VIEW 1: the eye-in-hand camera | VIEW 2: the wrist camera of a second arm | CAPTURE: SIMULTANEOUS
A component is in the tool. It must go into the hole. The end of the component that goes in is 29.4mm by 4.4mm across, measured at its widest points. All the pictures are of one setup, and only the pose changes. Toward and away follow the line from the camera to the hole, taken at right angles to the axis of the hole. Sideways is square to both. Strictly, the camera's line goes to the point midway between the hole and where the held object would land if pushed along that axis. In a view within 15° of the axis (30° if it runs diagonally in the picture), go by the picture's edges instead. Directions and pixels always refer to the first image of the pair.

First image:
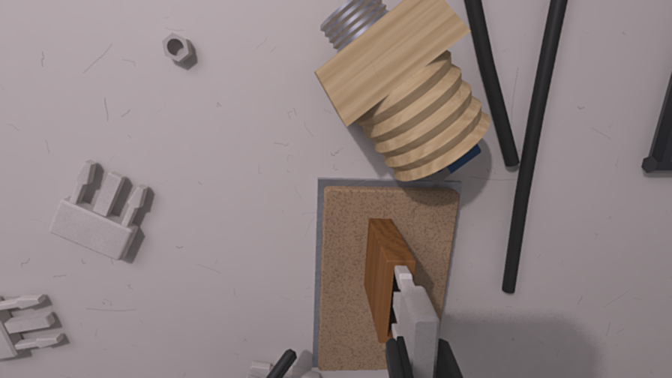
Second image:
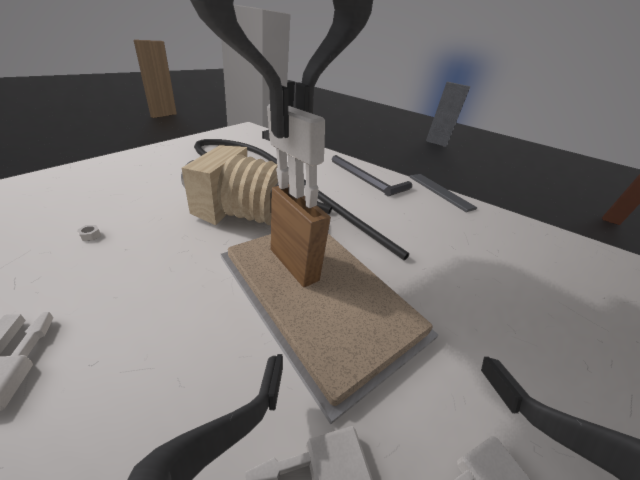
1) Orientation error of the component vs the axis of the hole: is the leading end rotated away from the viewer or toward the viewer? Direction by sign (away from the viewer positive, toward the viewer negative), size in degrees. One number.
6

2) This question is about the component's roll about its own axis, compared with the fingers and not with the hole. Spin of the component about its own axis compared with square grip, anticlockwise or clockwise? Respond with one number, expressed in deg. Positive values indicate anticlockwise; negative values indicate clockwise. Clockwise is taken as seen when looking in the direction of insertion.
0

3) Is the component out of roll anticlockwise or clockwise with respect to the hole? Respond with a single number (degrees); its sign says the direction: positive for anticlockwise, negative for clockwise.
2

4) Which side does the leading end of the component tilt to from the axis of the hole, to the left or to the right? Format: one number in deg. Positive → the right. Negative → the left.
3

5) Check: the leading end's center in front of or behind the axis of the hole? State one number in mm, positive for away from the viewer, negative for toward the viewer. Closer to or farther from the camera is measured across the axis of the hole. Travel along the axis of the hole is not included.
-2.8
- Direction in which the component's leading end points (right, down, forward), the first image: [0.01, -0.22, 0.97]

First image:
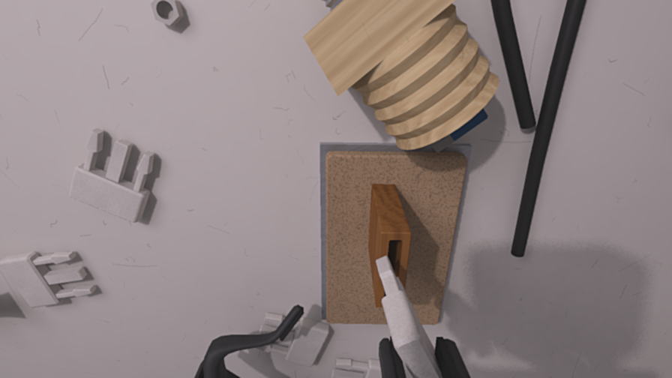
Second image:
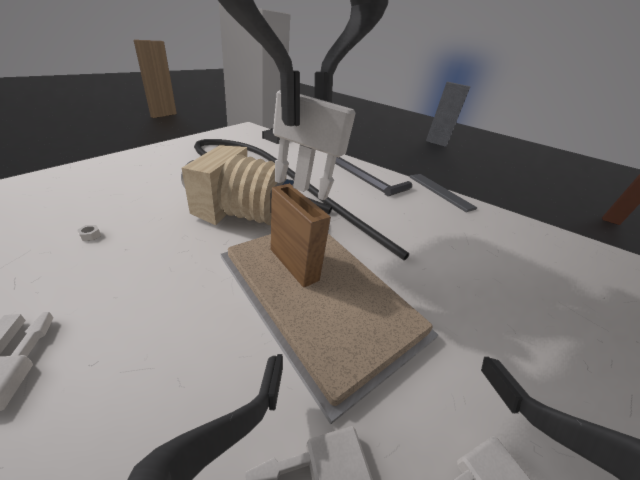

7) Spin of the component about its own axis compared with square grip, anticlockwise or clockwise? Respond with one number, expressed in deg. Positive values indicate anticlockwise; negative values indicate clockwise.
27

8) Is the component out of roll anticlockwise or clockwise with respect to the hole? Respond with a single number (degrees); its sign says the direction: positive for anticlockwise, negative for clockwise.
27

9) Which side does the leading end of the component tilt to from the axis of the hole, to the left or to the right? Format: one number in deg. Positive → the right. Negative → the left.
-5

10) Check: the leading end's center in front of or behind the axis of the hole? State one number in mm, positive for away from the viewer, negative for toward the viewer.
-0.1
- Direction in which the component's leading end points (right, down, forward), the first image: [-0.09, -0.43, 0.90]

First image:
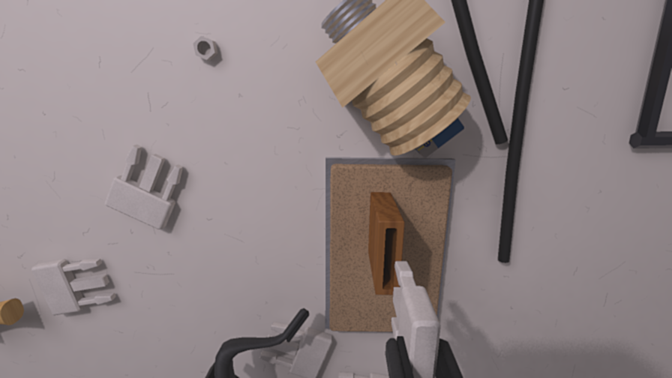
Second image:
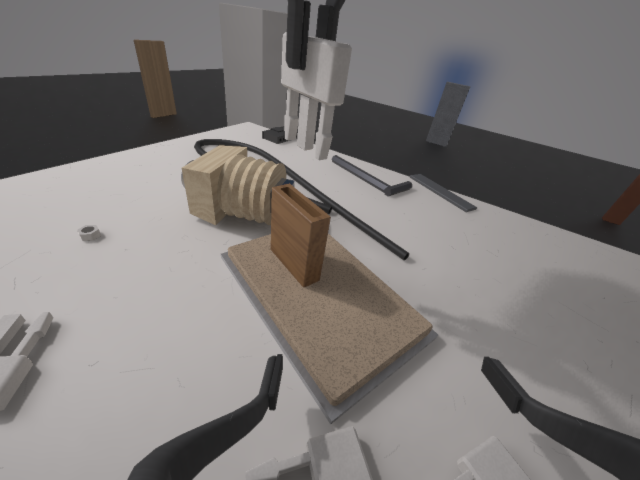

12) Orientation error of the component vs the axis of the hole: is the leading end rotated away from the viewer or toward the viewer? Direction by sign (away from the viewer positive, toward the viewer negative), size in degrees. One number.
0

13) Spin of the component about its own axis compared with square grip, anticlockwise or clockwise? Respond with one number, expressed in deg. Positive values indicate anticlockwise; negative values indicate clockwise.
0

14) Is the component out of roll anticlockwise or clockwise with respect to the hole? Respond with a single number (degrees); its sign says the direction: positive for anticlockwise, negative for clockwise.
0

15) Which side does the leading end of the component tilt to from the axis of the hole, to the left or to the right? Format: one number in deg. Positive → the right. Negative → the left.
0

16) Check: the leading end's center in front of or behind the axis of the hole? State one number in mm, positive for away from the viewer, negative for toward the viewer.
0.0
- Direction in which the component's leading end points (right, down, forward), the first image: [0.01, -0.29, 0.96]

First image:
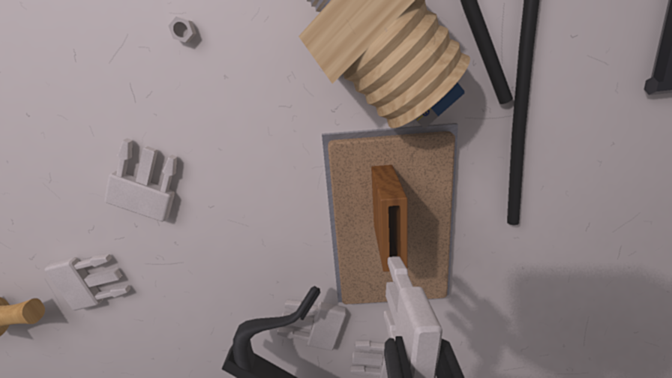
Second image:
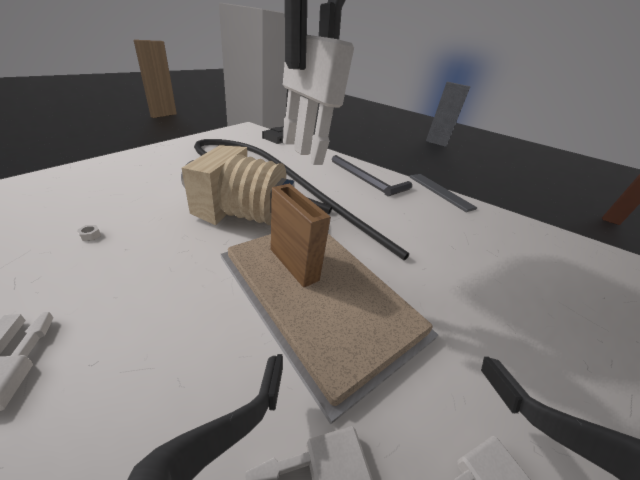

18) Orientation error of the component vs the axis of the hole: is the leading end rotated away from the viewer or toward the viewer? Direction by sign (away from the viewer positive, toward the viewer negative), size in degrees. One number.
0

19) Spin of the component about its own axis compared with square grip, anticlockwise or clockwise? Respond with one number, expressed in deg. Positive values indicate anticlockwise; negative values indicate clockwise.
0

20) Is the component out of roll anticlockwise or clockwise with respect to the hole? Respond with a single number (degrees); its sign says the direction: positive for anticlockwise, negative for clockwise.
-5

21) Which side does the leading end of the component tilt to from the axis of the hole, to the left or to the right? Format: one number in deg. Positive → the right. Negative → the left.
-5

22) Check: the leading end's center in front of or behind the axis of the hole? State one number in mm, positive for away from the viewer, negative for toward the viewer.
4.3
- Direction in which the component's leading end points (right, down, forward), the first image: [-0.08, -0.37, 0.93]

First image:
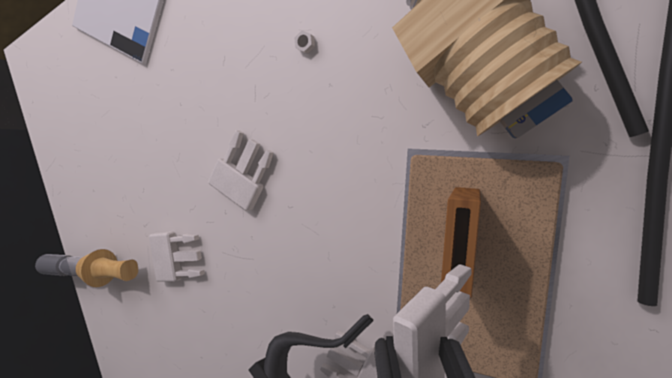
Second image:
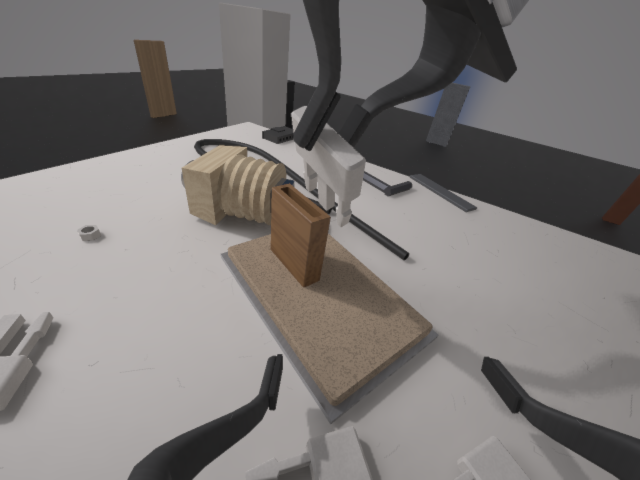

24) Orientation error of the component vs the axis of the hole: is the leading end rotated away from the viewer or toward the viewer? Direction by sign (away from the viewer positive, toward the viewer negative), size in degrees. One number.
-16

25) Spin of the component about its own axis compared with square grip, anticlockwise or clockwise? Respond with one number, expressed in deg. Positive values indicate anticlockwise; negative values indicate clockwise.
7

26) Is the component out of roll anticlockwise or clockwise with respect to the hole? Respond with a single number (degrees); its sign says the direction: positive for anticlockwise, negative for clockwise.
0

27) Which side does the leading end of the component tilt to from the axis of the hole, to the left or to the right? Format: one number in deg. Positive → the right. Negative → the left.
20

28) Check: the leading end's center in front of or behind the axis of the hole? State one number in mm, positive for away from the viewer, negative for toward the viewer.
16.0
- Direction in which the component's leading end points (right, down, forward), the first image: [0.66, -0.30, 0.68]

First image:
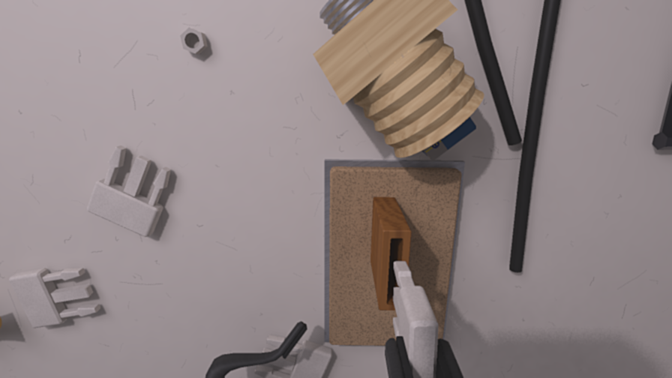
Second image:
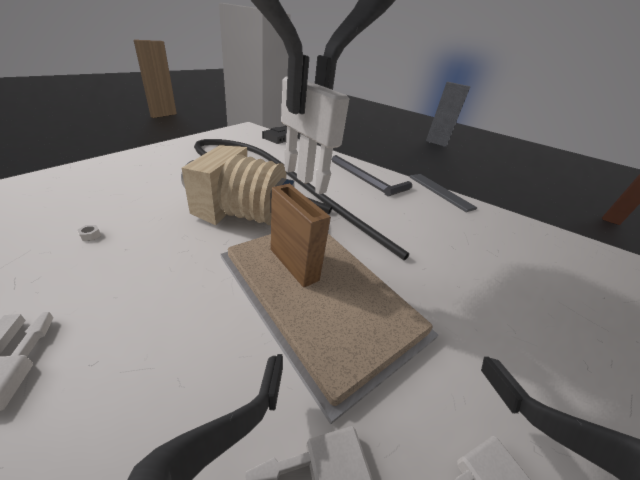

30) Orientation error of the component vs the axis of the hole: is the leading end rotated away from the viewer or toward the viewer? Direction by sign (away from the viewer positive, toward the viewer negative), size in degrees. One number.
0

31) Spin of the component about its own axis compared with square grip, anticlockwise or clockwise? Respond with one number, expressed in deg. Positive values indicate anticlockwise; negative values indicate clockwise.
3

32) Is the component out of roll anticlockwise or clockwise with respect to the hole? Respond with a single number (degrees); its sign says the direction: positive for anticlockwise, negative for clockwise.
3

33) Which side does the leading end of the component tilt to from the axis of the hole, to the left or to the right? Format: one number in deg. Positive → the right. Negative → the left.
0

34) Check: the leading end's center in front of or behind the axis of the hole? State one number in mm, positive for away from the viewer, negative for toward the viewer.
1.9
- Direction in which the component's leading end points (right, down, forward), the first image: [0.01, -0.29, 0.96]
